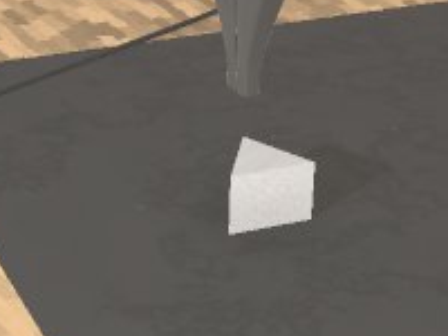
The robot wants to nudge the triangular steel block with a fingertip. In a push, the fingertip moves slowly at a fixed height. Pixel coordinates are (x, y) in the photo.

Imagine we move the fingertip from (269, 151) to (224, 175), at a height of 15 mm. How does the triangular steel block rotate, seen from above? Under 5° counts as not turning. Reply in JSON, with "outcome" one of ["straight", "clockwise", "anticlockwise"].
{"outcome": "anticlockwise"}
